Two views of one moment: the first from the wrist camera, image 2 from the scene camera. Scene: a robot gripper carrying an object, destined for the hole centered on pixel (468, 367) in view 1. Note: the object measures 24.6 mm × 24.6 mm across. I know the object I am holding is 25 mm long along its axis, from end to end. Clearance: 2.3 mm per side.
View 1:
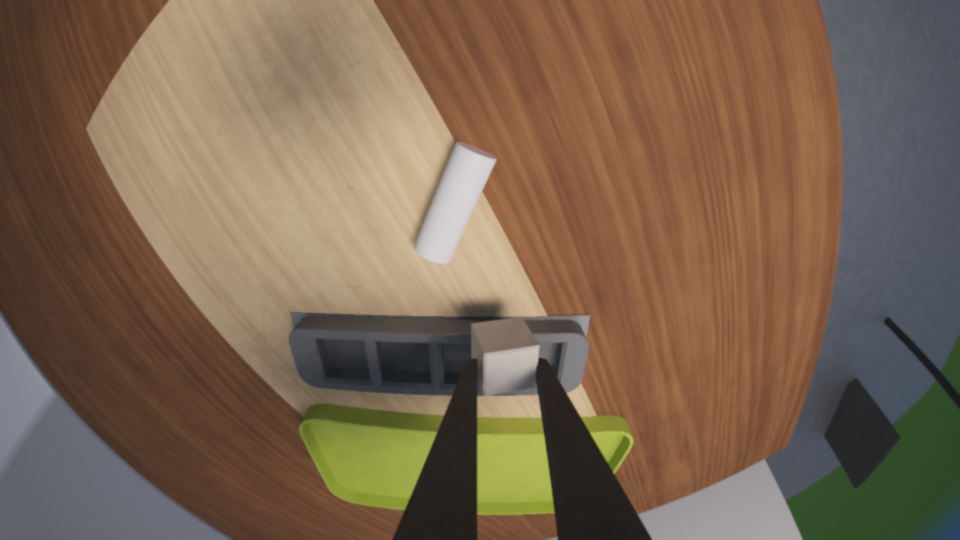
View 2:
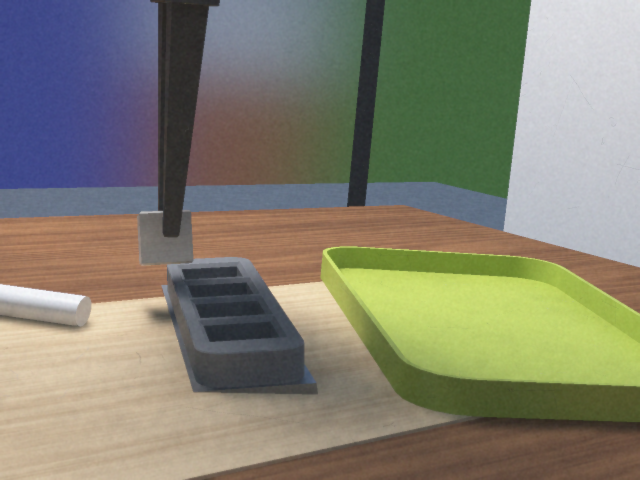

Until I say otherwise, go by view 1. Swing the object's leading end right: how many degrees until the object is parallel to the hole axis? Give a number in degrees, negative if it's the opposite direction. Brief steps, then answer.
Leading end at (495, 340)
20 mm back along its center line: (507, 365)
If it were straight, that would be at (497, 366)
The difference has a component of 10.3 px right
At about 2.25 px/mm, that's 10.3 / 2.25 = 4.6 mm
Its back end leans asin(4.6 / 20) = 13° that way, so its leading end points left
=> 13
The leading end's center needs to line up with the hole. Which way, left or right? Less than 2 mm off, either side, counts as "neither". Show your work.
Leading end at (495, 340), hole at (468, 367)
Gap along the axis ≈ 9.6 mm
Pushed straight in, it lands at (494, 329)
Its miss has a component of 26.6 px right
Scale that way ≈ 1.9 px/mm
Offset = 26.6 / 1.9 = 14.0 mm
=> Left
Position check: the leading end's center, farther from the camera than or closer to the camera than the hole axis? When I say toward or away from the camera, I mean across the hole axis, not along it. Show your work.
View 1: leading end at (495, 340), hole at (468, 367)
View 2: leading end at (166, 264), hole at (220, 287)
Let g be the gap along the axis, d the offset away from view 1's camera, and s the offset to the right in view 1
s ≈ 14.0 mm
In view 1 it looks -13.4 mm out along the axis: 0.63 g + 0.77 d - 0.04 s = -13.4
In view 2 it looks 11.9 mm out along the axis: 0.97 g + 0.03 d + 0.24 s = 11.9
Solving: g = 9.6 mm, d = -24.5 mm
=> Closer
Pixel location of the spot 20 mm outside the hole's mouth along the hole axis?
(468, 392)
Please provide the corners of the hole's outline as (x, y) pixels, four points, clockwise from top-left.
(440, 345), (496, 345), (494, 386), (443, 386)
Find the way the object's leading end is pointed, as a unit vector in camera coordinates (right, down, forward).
[-0.23, -0.40, 0.89]
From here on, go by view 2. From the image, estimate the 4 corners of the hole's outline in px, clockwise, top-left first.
(187, 281), (246, 278), (255, 292), (193, 296)
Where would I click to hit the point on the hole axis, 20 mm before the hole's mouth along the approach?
(219, 246)
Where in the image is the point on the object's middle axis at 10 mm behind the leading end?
(165, 243)
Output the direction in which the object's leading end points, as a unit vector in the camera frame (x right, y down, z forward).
[0.05, 1.00, -0.02]
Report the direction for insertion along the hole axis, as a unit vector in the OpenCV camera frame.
[0.01, 0.98, 0.20]
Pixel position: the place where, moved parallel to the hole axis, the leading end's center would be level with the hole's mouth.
(166, 283)
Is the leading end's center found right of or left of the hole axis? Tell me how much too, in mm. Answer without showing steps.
Left, 25.9 mm
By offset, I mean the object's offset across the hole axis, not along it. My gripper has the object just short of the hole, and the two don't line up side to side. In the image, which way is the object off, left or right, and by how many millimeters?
Left, 25.9 mm
